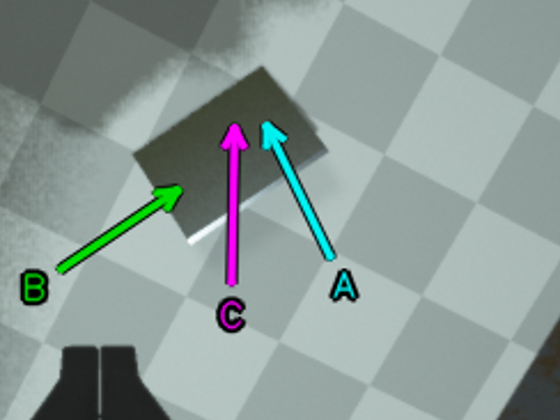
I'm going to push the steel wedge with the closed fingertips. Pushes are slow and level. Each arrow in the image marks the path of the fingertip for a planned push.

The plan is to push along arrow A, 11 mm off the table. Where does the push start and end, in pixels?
From [330, 257] to [266, 126]

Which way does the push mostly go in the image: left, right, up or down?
up

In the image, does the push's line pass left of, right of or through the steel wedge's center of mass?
Right of it

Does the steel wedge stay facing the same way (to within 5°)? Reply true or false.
false
